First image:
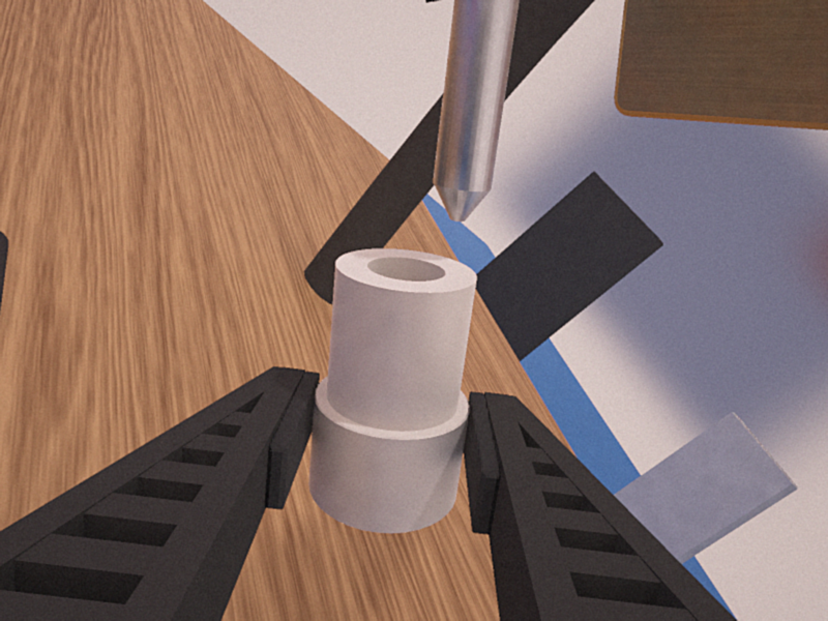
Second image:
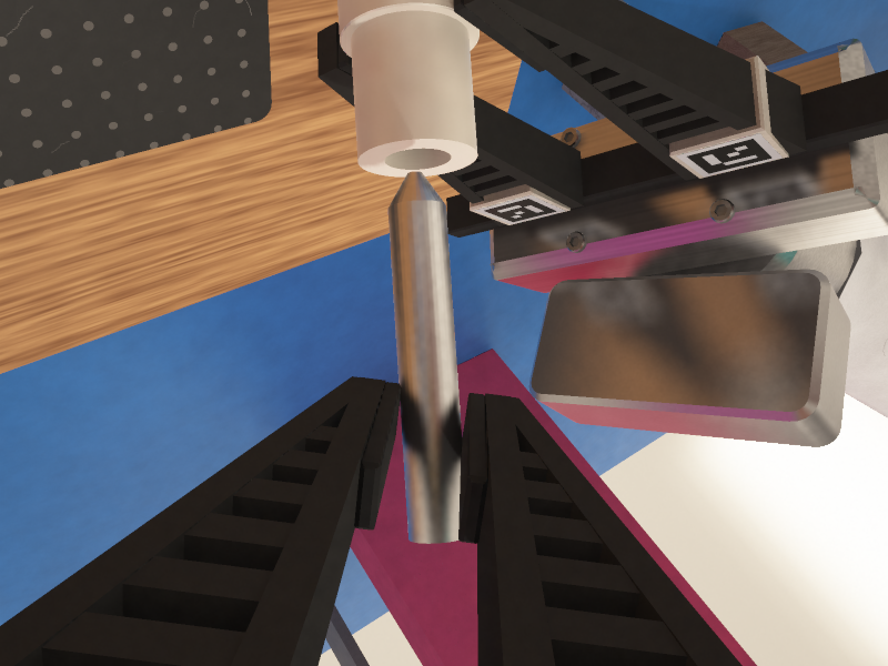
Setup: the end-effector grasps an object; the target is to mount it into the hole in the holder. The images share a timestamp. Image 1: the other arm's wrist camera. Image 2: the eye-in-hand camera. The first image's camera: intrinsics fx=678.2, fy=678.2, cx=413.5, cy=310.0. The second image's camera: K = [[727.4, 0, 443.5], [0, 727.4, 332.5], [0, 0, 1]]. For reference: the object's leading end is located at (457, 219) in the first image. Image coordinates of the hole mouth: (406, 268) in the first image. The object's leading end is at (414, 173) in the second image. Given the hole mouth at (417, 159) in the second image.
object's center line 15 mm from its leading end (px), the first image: (473, 96)
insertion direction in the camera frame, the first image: [-0.11, 0.93, 0.35]
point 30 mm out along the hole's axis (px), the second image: (432, 374)
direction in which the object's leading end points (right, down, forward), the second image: [-0.07, -0.99, 0.07]
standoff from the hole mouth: 4.8 mm
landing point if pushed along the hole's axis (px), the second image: (412, 136)
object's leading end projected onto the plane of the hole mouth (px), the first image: (452, 256)
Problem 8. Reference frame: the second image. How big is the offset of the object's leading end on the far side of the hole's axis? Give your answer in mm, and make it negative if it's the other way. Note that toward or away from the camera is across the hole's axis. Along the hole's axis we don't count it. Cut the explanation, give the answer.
-9.6
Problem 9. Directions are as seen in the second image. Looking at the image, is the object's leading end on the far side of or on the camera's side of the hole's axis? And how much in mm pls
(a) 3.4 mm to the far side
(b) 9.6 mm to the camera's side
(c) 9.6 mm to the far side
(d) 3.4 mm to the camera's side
b
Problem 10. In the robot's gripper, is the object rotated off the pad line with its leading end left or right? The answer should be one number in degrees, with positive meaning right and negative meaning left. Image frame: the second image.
-11
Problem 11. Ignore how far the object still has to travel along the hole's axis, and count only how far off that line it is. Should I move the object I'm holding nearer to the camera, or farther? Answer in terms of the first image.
I should move it nearer.
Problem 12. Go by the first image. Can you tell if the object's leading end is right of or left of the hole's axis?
right
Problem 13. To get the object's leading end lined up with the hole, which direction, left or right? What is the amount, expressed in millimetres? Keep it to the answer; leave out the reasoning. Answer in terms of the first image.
5.5 mm left
